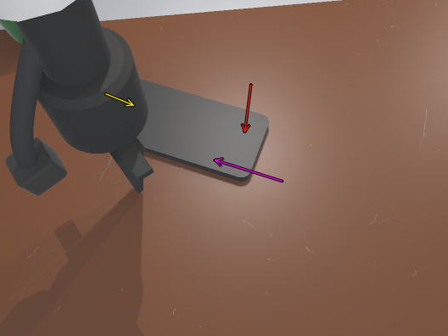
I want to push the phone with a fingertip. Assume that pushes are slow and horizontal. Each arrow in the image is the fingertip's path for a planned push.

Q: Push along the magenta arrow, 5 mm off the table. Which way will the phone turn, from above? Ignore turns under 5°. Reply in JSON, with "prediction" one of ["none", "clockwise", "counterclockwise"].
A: {"prediction": "clockwise"}
